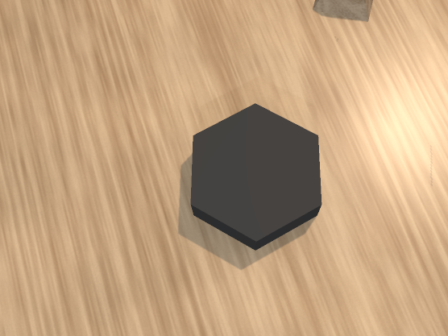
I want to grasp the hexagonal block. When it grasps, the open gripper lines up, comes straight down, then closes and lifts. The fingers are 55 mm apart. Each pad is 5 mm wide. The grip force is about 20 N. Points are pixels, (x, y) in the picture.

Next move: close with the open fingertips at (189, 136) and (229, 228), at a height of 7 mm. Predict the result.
A finger hits the hexagonal block on the way in.
